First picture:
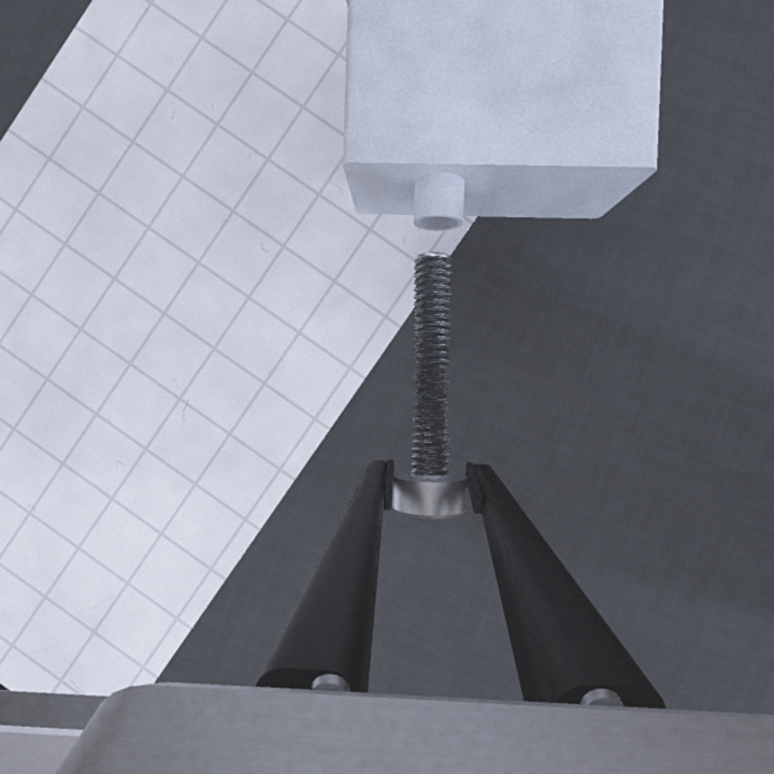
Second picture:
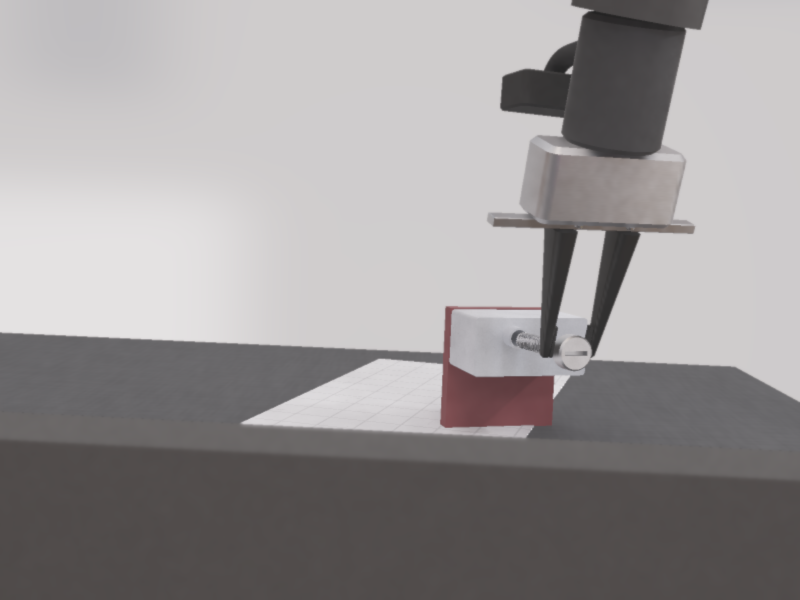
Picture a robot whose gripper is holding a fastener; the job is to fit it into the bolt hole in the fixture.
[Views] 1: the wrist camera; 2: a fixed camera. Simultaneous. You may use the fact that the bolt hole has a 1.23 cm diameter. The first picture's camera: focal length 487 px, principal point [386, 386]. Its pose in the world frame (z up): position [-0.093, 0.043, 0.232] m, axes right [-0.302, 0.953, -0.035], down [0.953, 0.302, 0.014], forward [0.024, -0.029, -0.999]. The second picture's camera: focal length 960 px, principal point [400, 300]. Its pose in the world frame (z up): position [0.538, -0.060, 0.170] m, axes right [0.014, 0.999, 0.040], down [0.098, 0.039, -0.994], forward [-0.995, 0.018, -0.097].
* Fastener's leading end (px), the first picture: [433, 257]
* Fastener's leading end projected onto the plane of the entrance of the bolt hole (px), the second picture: [517, 338]
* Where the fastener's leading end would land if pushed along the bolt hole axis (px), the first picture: [434, 223]

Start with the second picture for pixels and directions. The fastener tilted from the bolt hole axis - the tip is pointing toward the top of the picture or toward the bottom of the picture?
Down
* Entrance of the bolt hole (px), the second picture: [519, 338]
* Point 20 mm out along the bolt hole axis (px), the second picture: [530, 342]
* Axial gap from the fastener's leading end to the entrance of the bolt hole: 10.5 mm
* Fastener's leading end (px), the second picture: [523, 340]
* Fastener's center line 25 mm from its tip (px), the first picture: [431, 337]
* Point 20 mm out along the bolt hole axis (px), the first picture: [436, 288]

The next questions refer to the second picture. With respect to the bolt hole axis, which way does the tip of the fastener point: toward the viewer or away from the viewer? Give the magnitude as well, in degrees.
0°
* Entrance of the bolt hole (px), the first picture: [438, 223]
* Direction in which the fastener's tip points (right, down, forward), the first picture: [0.02, -1.00, 0.02]
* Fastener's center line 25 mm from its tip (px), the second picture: [539, 344]
